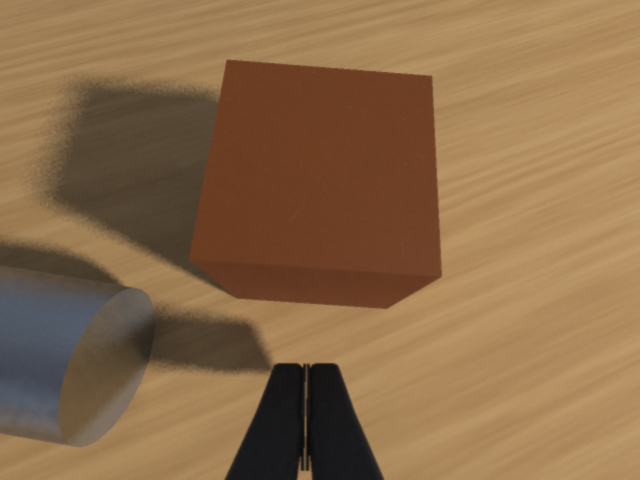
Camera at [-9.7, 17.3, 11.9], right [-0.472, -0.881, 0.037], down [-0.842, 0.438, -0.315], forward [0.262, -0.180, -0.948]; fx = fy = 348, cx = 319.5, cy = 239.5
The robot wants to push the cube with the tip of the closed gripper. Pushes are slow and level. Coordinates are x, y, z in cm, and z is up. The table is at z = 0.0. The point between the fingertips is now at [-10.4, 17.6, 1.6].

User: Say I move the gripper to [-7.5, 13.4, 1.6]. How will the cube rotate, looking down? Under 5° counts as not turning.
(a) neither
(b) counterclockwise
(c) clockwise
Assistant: b
